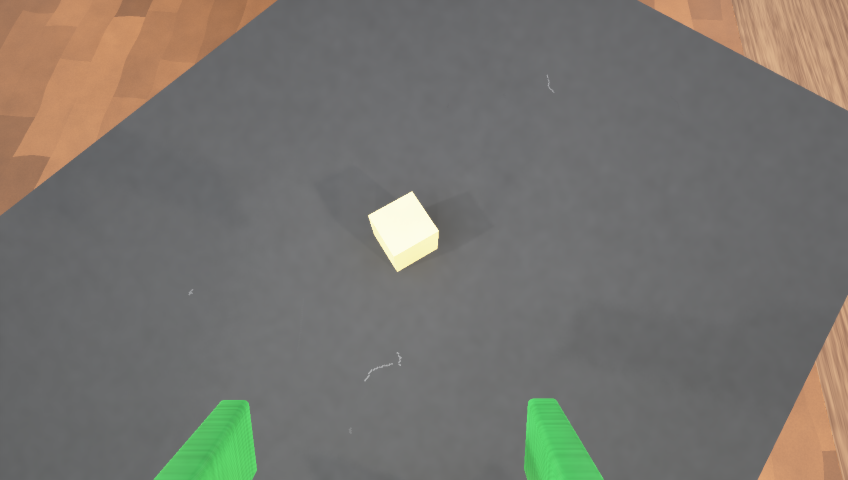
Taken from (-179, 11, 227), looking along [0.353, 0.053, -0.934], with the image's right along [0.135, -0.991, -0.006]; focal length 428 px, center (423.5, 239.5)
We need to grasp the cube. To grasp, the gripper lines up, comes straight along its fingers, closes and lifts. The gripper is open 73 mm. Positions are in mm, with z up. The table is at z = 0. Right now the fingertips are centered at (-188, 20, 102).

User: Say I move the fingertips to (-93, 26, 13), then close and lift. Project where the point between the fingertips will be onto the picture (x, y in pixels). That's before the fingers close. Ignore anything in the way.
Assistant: (419, 231)

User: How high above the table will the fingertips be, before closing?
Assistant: 13 mm

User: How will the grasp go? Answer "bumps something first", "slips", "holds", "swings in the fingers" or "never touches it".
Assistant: holds

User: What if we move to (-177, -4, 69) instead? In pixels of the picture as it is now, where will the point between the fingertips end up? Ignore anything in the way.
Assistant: (469, 404)

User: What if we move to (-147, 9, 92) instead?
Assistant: (444, 300)
